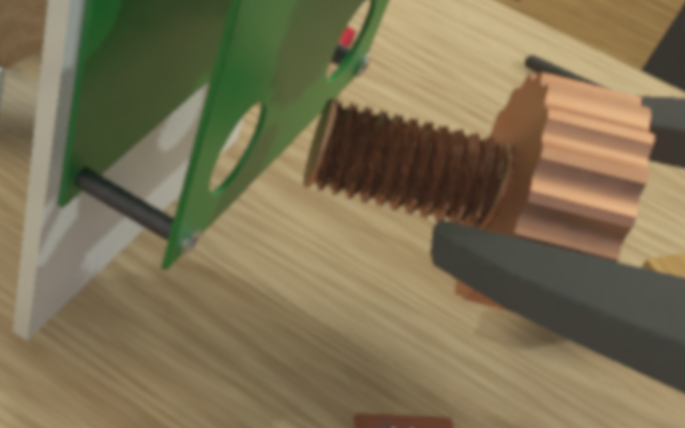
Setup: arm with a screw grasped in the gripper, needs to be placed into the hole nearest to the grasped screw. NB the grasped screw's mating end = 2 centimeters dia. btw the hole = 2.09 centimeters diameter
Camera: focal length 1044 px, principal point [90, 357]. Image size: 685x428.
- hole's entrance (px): [238, 149]
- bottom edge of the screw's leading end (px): [303, 184]
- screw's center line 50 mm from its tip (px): [551, 201]
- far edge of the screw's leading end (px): [310, 144]
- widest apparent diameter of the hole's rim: 106 px
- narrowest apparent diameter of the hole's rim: 27 px
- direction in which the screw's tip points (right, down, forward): [-0.96, -0.26, 0.06]
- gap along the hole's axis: 10.0 mm
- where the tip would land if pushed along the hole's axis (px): [274, 120]
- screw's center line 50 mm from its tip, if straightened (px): [535, 260]
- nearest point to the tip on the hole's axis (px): [280, 173]

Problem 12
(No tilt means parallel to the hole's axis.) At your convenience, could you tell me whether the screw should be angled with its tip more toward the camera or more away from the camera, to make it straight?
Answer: Away

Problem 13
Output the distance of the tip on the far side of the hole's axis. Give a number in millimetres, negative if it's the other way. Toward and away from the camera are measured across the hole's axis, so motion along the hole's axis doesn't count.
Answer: 14.4

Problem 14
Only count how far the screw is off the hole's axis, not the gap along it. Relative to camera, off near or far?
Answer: Far
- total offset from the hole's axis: 16.8 mm
